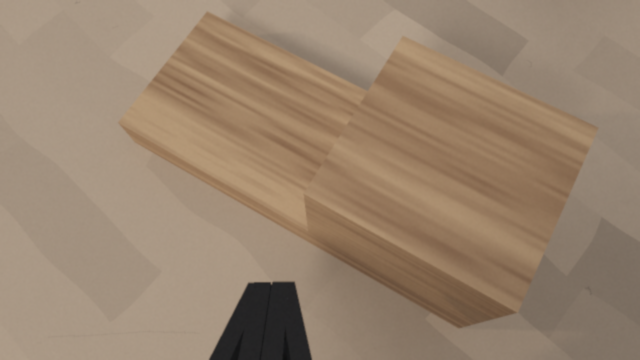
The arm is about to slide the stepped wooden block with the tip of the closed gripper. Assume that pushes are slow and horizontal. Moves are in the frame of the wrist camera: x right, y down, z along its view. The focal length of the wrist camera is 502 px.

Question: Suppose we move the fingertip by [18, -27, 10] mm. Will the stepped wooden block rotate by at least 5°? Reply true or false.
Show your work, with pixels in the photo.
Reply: The push goes from [273, 316] to [356, 181].
In the photo, it goes mostly up.
The center of mass is at [374, 170]. Projected to the push's height, it's at [382, 140].
The push's line passes through the center of mass.
Pushing up, through the center of mass, slides it with almost no turn.
Answer: false

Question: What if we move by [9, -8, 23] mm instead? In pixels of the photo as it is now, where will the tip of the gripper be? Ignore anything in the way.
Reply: [320, 257]

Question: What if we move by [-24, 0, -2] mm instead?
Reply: [152, 319]

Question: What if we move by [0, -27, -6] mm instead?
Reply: [271, 186]
